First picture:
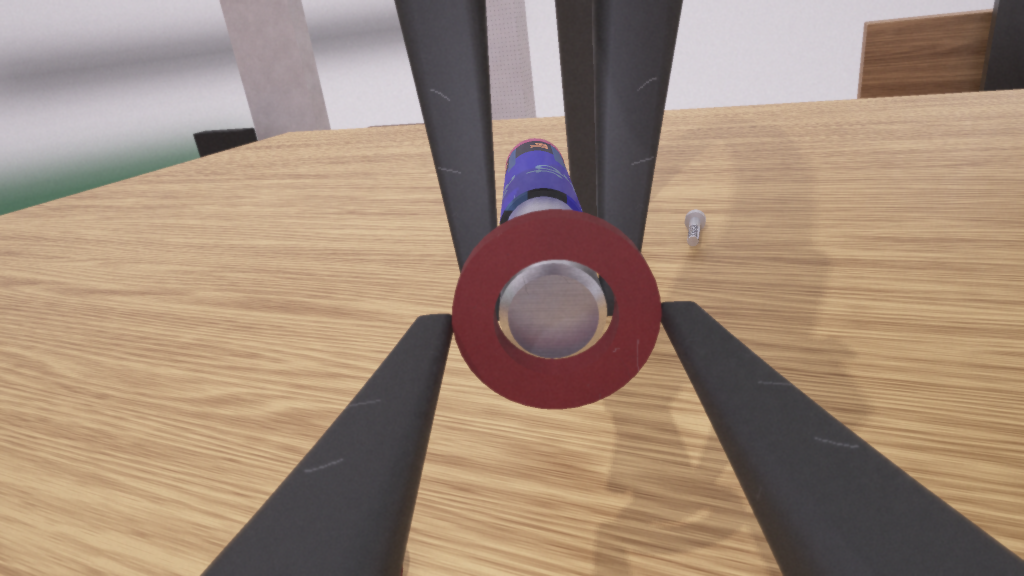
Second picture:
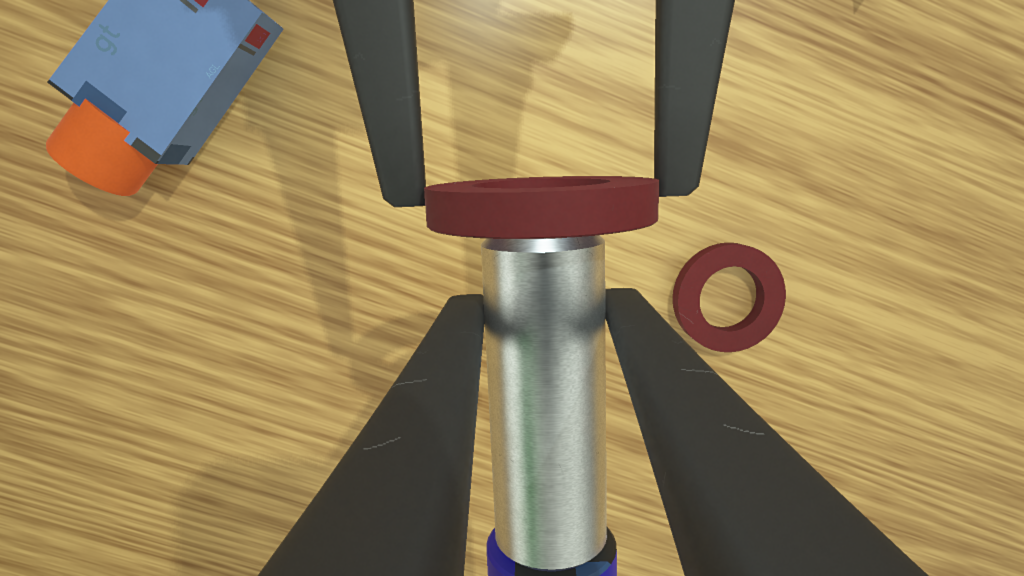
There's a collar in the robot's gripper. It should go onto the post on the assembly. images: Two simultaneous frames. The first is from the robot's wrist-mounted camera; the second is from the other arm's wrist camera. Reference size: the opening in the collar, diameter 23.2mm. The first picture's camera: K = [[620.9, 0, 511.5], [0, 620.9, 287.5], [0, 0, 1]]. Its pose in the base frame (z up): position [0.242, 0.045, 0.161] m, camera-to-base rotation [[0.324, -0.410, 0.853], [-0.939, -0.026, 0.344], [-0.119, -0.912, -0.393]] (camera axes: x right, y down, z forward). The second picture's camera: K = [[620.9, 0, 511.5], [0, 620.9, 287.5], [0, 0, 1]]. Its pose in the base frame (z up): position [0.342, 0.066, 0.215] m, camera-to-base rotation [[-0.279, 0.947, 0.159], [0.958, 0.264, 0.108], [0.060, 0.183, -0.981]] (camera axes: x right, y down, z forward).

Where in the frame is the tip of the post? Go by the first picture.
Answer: (553, 317)

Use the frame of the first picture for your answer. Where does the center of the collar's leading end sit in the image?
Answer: (554, 305)

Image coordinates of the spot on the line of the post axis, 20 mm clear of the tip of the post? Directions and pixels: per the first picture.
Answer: (559, 365)

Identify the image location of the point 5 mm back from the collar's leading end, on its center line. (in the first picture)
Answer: (555, 316)

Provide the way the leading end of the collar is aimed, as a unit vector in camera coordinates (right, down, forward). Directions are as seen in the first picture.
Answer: [0.02, -0.36, 0.93]

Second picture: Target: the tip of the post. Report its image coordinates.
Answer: (542, 231)

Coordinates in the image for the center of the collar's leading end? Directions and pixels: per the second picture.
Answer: (541, 222)

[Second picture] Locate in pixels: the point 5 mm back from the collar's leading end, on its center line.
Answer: (540, 192)

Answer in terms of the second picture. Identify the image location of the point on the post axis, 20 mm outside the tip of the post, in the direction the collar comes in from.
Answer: (538, 114)

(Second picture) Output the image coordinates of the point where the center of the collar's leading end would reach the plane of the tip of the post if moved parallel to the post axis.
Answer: (541, 234)

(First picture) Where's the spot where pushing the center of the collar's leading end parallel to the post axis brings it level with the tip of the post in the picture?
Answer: (553, 301)

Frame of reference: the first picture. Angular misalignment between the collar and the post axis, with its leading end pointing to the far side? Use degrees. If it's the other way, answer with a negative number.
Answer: 0

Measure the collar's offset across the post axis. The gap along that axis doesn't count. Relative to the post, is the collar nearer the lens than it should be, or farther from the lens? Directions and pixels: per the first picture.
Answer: Nearer

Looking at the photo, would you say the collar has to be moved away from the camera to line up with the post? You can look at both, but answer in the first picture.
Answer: Yes

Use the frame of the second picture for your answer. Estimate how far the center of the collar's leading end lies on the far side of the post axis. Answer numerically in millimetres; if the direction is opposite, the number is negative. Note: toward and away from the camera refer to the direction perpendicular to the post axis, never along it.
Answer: -4
